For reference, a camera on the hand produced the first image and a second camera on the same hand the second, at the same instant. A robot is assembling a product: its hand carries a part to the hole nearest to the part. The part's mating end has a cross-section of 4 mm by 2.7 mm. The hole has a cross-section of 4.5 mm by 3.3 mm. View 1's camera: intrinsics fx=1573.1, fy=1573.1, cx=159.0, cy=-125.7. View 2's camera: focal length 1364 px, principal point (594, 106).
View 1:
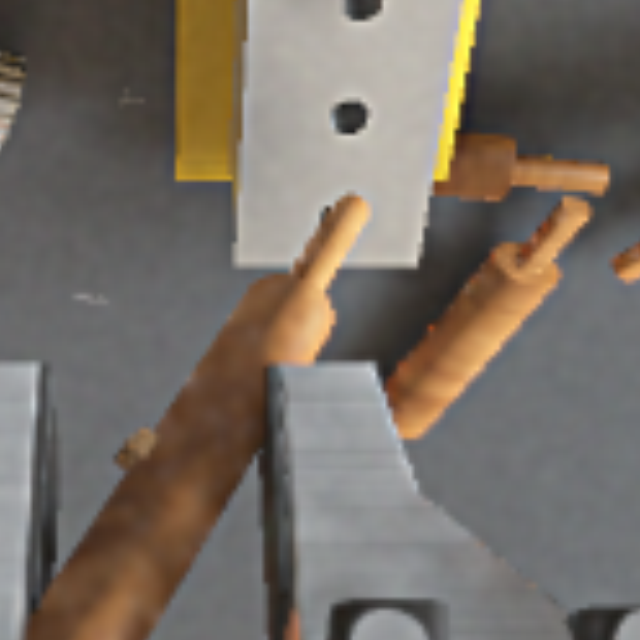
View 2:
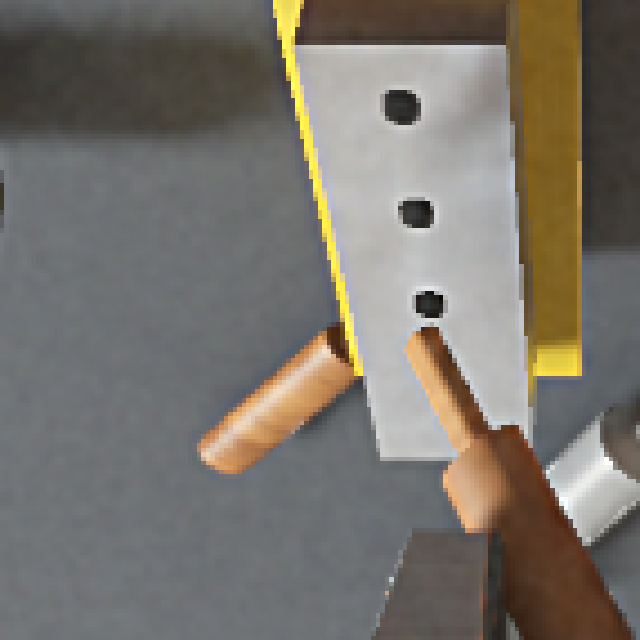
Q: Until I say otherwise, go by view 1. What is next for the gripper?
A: Tilt the part's tail end 27.0° to the right and 12.8° further from the camera, pivoting on its tip. Turn it 30.5° anticlockwise, as seen from its tail end. Move the part 0.8 mm to the right and 2.8 mm further from the camera. Then push it straight in.

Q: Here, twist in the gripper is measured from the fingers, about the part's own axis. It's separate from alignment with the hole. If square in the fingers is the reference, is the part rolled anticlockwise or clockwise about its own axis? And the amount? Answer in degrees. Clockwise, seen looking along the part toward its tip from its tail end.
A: Hard to tell from this view: somewhere between 42.0° clockwise and 5.0° clockwise. I'd look again from closer, or from another side.
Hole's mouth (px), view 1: (349, 117)
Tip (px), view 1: (350, 209)
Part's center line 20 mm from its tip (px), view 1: (242, 382)
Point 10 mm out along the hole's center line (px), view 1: (360, 208)
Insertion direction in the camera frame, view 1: [0.00, -0.64, 0.77]
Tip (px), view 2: (420, 338)
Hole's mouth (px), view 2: (416, 213)
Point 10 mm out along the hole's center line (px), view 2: (406, 300)
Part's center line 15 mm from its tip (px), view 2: (495, 481)
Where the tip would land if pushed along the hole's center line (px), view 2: (432, 231)
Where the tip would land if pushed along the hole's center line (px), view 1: (337, 97)

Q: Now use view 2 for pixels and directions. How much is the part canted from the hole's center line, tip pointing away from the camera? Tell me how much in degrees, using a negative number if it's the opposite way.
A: -3.2

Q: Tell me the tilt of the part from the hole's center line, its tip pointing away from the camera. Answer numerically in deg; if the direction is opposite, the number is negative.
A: -3.2
